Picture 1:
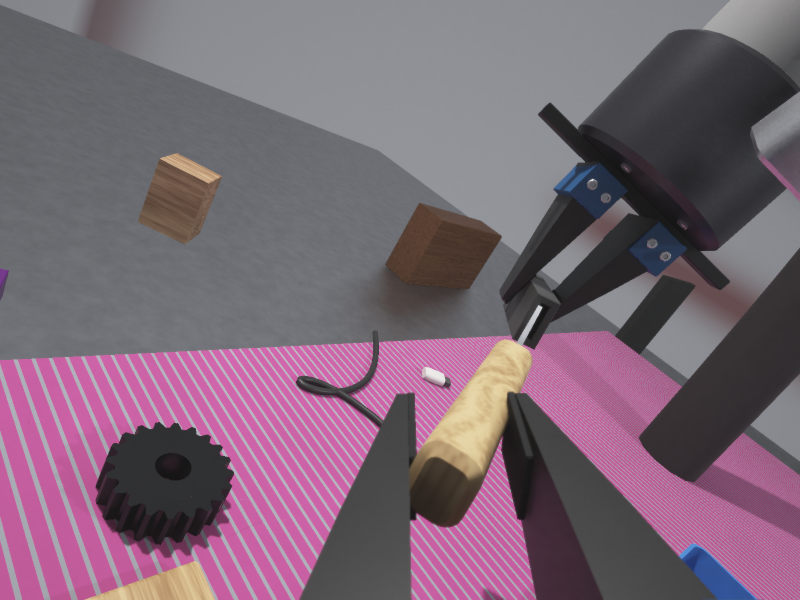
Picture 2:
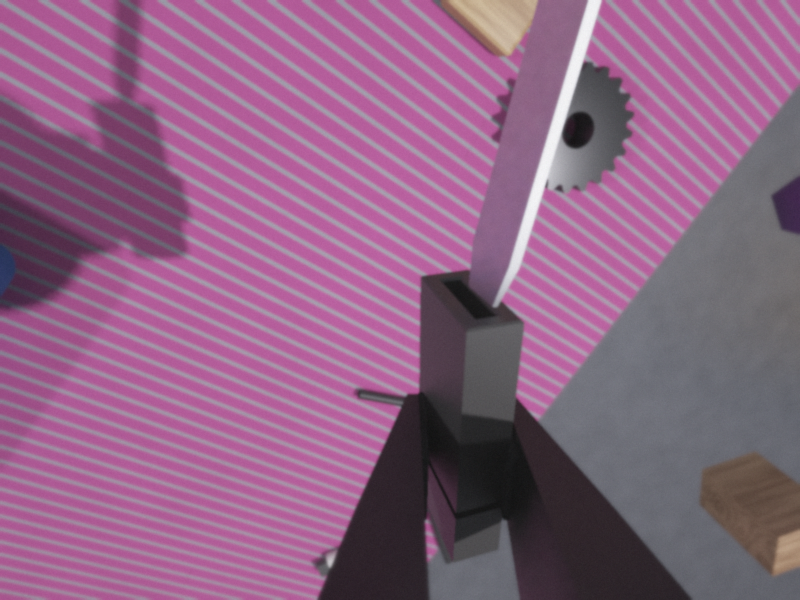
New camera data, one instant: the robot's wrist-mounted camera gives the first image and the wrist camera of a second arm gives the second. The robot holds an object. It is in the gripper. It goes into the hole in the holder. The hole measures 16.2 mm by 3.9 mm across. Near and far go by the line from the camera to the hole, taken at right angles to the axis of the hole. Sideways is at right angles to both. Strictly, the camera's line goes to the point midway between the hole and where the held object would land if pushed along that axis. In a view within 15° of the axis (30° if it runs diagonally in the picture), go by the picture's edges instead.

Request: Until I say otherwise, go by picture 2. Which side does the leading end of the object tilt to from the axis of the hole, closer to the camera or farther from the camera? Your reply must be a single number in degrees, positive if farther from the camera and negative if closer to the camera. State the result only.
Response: -9
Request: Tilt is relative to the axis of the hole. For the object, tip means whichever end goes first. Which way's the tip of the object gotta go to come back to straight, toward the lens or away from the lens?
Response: Away
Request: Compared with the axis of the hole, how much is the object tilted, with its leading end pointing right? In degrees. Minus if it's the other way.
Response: -11
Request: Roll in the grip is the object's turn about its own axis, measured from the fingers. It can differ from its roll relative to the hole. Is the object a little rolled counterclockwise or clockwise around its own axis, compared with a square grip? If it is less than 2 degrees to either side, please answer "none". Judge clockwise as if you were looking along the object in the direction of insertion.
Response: Clockwise
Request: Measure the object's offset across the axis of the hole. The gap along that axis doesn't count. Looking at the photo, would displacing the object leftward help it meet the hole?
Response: Yes
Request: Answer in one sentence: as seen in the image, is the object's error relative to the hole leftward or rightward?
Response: Its error is rightward.
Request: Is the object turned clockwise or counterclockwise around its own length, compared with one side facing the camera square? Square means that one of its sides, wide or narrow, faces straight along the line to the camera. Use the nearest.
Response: Counterclockwise
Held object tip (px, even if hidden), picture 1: [534, 316]
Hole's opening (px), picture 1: [536, 322]
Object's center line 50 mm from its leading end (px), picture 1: [516, 348]
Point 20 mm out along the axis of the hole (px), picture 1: [543, 337]
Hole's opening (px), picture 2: [468, 295]
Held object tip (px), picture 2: [482, 296]
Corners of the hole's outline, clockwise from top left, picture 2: [442, 279], [460, 276], [498, 314], [476, 317]
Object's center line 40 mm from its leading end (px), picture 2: [550, 59]
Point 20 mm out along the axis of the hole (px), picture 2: [474, 188]
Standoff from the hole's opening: 0 mm
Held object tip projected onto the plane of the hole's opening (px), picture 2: [482, 298]
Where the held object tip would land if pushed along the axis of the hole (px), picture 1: [534, 316]
